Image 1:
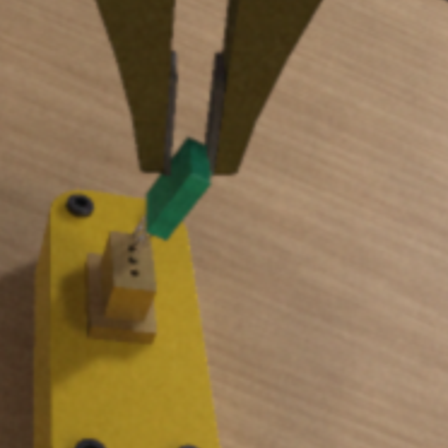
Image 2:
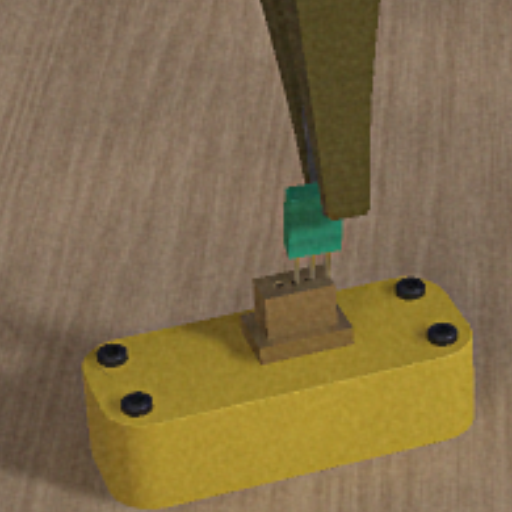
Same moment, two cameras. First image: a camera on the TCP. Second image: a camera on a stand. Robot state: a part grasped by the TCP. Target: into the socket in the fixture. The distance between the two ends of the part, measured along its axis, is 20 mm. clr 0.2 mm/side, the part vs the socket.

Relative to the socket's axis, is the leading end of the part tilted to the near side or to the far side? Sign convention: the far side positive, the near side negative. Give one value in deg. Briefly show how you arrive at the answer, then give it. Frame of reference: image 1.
Leading end at (134, 245)
10 mm back along its center line: (166, 203)
If it were straight, that would be at (151, 199)
The difference has a component of 2.8 px to the far side
At about 4.31 px/mm, that's 2.8 / 4.31 = 0.6 mm
Its tail end leans asin(0.6 / 10) = 3° that way, so its leading end points to the near side
Final answer: -3
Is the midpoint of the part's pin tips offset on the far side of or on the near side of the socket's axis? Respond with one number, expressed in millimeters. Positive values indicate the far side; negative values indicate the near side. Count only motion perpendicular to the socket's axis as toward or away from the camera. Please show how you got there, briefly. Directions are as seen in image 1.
Image 1: leading end at (134, 245), socket at (133, 260)
Image 2: leading end at (311, 277), socket at (293, 281)
Let g be the gap along the axis, d the offset away from image 1's camera, and s the offset to the right in image 1
s ≈ -0.6 mm
In image 1 it looks 2.2 mm out along the axis: 0.72 g + 0.69 d = 2.2
In image 2 it looks 2.9 mm across the axis (right is positive): 1.0 d - 0.03 s = 2.9
Solving: g = 0.3 mm, d = 2.9 mm
Final answer: 2.9
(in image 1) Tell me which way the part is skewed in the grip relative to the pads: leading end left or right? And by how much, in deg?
27° left
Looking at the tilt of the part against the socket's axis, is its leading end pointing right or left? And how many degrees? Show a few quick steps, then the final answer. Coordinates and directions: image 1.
Leading end at (134, 245)
10 mm back along its center line: (166, 203)
If it were straight, that would be at (151, 199)
The difference has a component of 15.7 px right
At about 6.7 px/mm, that's 15.7 / 6.7 = 2.3 mm
Its tail end leans asin(2.3 / 10) = 13° that way, so its leading end points left
Final answer: 13° left
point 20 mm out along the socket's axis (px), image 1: (169, 161)
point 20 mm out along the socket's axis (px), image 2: (287, 173)
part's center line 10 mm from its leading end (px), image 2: (312, 233)
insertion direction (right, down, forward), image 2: [0.04, 0.84, 0.54]
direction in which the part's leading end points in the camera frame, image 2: [-0.04, 0.69, 0.72]
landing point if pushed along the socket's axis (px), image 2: (311, 279)
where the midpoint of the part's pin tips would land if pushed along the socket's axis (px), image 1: (134, 247)
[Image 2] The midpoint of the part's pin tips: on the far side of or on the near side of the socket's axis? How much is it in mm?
0.5 mm to the far side
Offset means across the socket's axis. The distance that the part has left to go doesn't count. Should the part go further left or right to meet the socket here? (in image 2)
left
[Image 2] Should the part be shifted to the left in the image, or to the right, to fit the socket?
It should be shifted to the left.
